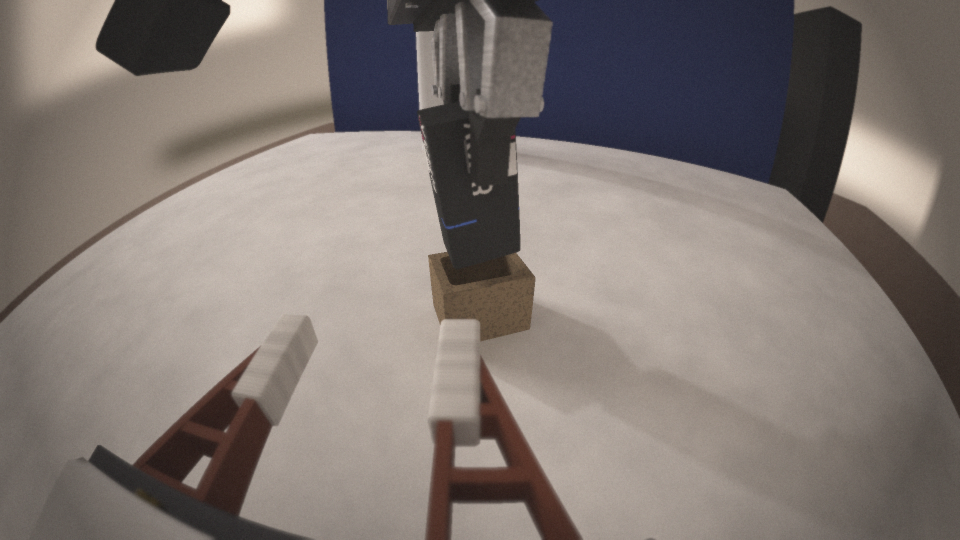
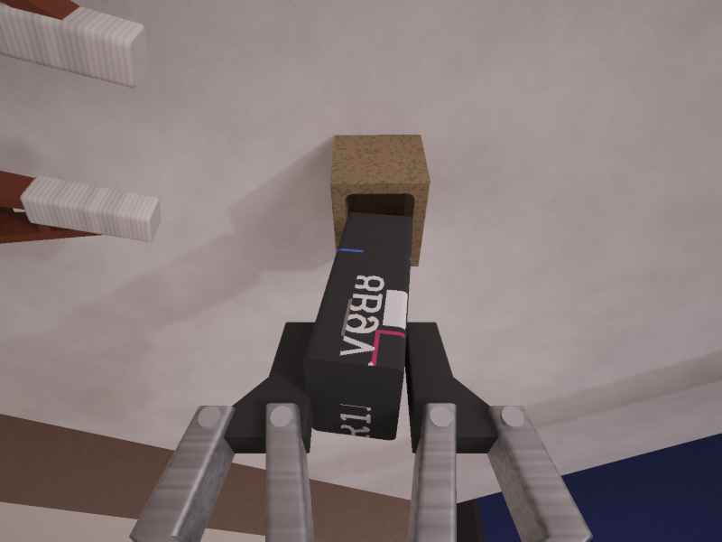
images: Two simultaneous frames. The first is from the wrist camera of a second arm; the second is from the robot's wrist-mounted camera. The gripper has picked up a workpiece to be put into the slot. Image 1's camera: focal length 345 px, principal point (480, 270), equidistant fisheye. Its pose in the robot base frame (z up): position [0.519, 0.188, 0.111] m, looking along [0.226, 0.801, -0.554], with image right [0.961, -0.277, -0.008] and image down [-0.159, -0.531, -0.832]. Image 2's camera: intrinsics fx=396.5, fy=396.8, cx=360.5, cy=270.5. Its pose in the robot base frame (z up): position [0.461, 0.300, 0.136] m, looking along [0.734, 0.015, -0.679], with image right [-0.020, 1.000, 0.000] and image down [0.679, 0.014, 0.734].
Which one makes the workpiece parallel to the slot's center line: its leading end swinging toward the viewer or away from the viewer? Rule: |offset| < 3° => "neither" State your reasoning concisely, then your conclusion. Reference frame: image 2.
If it were straight, the workpiece would be seen about 44° from end-on
It's seen about 36° from end-on
Its rear end leans 44 - 36 = 8° toward the viewer, so its leading end points away from the viewer
=> Toward

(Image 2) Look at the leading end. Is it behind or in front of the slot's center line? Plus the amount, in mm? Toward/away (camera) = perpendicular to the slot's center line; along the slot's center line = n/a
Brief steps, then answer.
Image 2: leading end at (378, 250), slot at (378, 229)
Image 1: leading end at (481, 245), slot at (479, 264)
Let g be the gap along the axis, d the offset away from image 2's camera, and s the offset to the right in image 2
s ≈ -0.4 mm
In image 2 it looks 7.1 mm out along the axis: 0.66 g + 0.75 d = 7.1
In image 1 it looks 0.9 mm across the axis (right is positive): 0.94 d - 0.35 s = 0.9
Solving: g = 9.8 mm, d = 0.8 mm
=> 0.8 mm behind

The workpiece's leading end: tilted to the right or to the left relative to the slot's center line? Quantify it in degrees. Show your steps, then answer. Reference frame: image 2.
Leading end at (378, 250)
50 mm back along its center line: (357, 373)
If it were straight, that would be at (384, 390)
The difference has a component of 25.3 px to the left
At about 4.08 px/mm, that's 25.3 / 4.08 = 6.2 mm
Its rear end leans asin(6.2 / 50) = 7° that way, so its leading end points to the right
=> 7° right

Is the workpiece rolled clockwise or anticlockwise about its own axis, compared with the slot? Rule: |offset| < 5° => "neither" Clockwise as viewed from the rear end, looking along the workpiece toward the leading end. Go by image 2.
neither

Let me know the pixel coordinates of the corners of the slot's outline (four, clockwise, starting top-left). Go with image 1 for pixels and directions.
(439, 257), (502, 246), (522, 272), (451, 286)

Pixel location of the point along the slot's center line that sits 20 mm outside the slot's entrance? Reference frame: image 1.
(478, 223)

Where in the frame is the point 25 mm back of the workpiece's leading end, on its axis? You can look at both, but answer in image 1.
(474, 193)

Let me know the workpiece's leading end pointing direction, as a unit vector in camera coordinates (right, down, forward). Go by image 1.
[0.10, 0.72, 0.68]

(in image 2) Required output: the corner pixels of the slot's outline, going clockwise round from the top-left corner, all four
(344, 194), (415, 193), (408, 259), (347, 260)

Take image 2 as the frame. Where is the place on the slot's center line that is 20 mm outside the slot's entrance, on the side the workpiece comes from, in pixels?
(380, 271)

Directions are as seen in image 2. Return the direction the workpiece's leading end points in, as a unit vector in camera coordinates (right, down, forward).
[0.13, -0.63, 0.77]

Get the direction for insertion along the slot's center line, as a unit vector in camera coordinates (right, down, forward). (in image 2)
[0.00, -0.73, 0.68]

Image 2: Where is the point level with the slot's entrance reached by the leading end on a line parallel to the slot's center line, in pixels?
(377, 231)

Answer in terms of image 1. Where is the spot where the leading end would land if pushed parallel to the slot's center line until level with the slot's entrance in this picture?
(481, 265)
